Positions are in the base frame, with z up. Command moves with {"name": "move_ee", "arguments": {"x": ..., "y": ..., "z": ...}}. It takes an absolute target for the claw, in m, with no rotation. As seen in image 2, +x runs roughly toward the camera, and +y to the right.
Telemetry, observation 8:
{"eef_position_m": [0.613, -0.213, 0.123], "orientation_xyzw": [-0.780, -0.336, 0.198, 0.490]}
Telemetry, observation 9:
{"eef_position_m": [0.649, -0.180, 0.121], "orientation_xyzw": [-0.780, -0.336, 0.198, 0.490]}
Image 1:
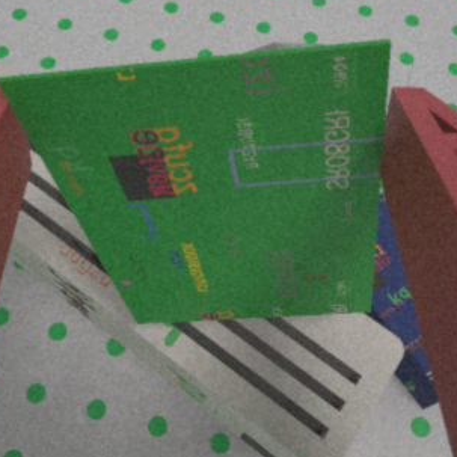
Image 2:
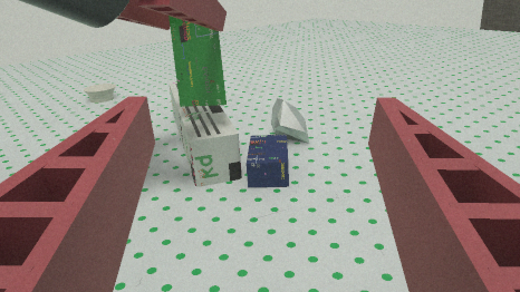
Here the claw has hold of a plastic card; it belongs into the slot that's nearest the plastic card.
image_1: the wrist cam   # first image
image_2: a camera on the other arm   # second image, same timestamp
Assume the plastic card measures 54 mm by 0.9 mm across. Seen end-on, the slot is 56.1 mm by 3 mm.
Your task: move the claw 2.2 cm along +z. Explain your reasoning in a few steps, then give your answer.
Now at [0.649, -0.180, 0.121]
Move by [0.000, 0.000, 0.022]
x: 0.649 + 0.000 = 0.649
y: -0.180 + 0.000 = -0.180
z: 0.121 + 0.022 = 0.143
Final answer: {"name": "move_ee", "arguments": {"x": 0.649, "y": -0.180, "z": 0.143}}
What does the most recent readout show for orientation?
[-0.780, -0.336, 0.198, 0.490]
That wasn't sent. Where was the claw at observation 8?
[0.613, -0.213, 0.123]
